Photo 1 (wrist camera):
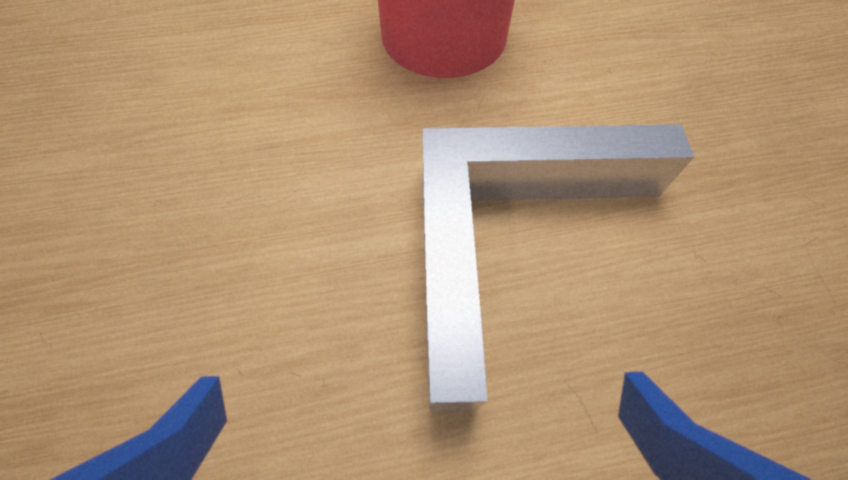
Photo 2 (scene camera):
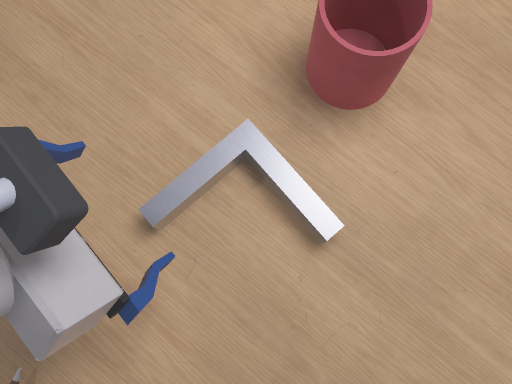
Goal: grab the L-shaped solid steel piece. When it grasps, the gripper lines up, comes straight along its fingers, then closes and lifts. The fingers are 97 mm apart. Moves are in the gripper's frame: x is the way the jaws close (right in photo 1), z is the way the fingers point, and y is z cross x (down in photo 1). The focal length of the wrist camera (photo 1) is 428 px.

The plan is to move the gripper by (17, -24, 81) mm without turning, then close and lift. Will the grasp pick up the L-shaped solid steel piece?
Yes

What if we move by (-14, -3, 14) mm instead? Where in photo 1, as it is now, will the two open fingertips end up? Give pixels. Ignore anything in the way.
(191, 355) and (547, 351)

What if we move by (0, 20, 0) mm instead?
(235, 465) and (610, 461)
